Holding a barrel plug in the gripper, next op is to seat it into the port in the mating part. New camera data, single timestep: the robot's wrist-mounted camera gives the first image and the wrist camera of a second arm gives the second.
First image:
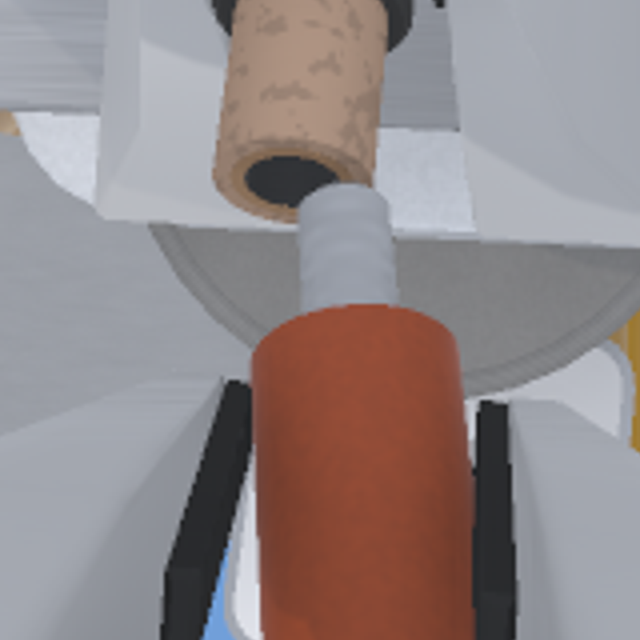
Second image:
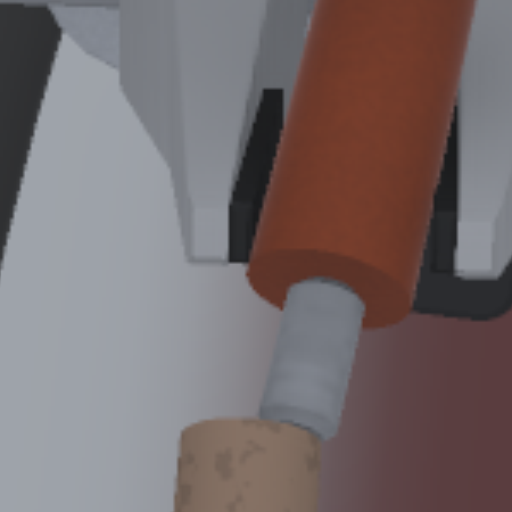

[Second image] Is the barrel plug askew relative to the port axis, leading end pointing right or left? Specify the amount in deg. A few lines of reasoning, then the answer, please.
Leading end at (295, 433)
30 mm back along its center line: (381, 65)
If it were straight, that would be at (322, 46)
The difference has a component of 60.9 px right
At about 13.5 px/mm, that's 60.9 / 13.5 = 4.5 mm
Its tail end leans asin(4.5 / 30) = 9° that way, so its leading end points left
Final answer: 9 degrees left
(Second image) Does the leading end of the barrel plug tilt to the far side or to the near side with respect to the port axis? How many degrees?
3 degrees to the near side
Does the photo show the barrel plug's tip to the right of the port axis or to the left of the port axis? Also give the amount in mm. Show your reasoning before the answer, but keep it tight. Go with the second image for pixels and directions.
Leading end at (295, 433), port at (250, 441)
Gap along the axis ≈ 0.5 mm
Pushed straight in, it lands at (294, 439)
Its miss has a component of 43.5 px right
Scale that way ≈ 14.76 px/mm
Offset = 43.5 / 14.76 = 2.9 mm
Final answer: 2.9 mm right
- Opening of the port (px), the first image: (292, 181)
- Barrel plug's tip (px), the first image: (342, 199)
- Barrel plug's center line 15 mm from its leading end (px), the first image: (359, 425)
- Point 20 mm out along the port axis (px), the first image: (256, 498)
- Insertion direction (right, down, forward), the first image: [0.07, -0.75, 0.66]
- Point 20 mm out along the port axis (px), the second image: (271, 177)
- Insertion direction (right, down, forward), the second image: [-0.07, 0.89, -0.44]
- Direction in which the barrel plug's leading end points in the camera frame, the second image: [-0.22, 0.85, -0.48]
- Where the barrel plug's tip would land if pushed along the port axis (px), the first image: (343, 193)
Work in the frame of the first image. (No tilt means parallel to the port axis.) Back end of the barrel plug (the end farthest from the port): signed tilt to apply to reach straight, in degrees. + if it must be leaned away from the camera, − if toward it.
4°
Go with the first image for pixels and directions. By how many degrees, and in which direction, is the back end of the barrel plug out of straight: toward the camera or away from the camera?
4°, toward the camera
